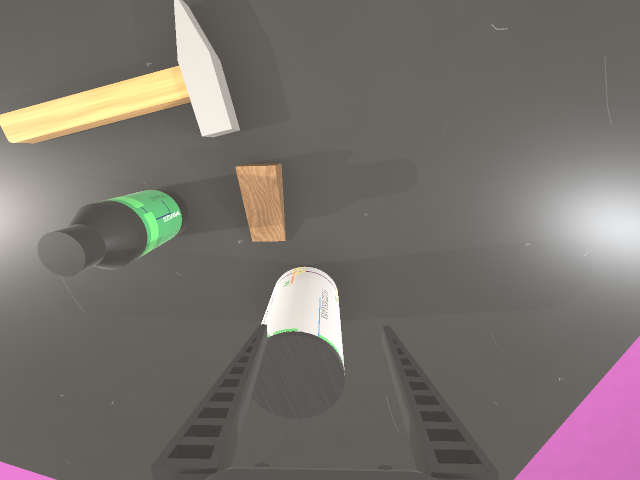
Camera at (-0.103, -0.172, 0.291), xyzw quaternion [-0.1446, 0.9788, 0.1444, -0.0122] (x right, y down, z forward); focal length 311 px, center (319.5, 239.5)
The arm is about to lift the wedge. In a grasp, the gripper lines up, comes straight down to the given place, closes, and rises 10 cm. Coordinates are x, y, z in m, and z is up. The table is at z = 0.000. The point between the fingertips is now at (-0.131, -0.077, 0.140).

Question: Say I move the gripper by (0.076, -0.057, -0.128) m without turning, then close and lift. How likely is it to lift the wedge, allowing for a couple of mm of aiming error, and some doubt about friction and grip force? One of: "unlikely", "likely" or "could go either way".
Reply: likely

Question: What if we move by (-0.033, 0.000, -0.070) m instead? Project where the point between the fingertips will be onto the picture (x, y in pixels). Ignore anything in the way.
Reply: (365, 292)

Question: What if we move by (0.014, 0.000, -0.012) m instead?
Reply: (301, 314)

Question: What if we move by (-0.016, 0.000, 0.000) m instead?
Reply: (351, 340)

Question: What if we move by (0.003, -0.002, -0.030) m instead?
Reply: (321, 301)

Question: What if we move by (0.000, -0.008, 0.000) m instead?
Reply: (328, 321)

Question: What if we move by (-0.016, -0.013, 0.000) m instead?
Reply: (359, 320)

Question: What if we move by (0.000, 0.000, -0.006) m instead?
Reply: (324, 327)

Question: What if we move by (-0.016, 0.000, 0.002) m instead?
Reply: (351, 342)
